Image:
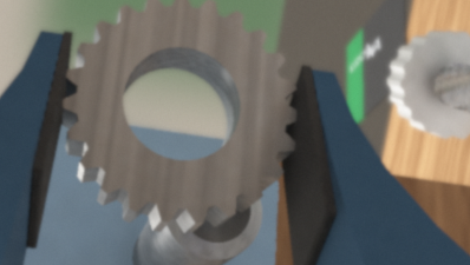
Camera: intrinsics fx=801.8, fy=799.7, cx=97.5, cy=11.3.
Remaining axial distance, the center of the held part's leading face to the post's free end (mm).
Hard to tell from nearly end-on: probably 0 to 8 mm. A look from the side would help.

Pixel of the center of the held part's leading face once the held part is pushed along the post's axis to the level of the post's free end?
[170, 125]

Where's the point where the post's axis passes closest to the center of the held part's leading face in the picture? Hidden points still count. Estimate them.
[218, 202]

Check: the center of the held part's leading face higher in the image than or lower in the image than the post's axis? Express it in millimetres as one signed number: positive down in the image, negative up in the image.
-10.4

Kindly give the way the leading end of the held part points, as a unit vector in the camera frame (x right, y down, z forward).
[-0.05, 0.39, 0.92]

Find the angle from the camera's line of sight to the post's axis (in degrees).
15 degrees

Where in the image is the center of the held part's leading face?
[172, 120]

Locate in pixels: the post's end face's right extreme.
[251, 206]

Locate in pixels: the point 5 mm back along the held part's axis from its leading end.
[178, 109]

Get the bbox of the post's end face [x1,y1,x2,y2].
[179, 170, 251, 242]

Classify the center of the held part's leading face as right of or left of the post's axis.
Left

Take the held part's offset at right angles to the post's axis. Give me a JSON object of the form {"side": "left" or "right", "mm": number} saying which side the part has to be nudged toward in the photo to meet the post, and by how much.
{"side": "right", "mm": 5.4}

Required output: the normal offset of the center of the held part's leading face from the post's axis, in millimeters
11.7 mm
